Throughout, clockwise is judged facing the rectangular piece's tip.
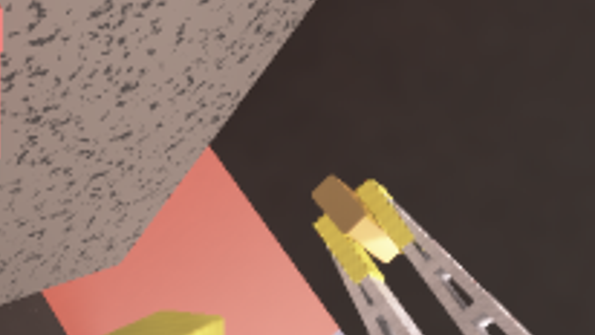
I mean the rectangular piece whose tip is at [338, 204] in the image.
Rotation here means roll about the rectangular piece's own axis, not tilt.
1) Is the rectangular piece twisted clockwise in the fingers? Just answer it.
No
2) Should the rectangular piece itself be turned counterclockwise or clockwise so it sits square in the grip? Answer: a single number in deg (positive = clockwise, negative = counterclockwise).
5
